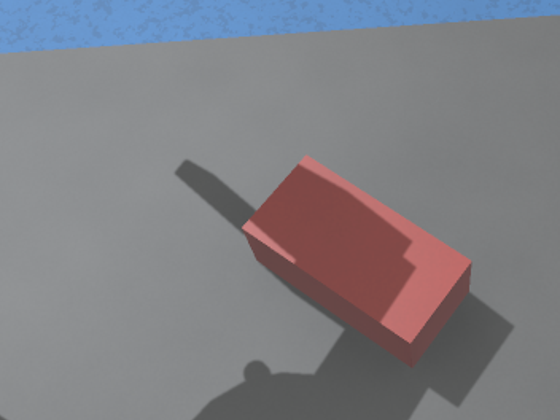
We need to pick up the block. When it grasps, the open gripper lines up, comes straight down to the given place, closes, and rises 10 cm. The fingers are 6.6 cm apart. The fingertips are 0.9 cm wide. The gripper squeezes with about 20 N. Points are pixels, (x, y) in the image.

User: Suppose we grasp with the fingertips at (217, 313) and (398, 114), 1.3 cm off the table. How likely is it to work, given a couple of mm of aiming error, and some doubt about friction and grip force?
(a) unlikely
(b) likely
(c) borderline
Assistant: b
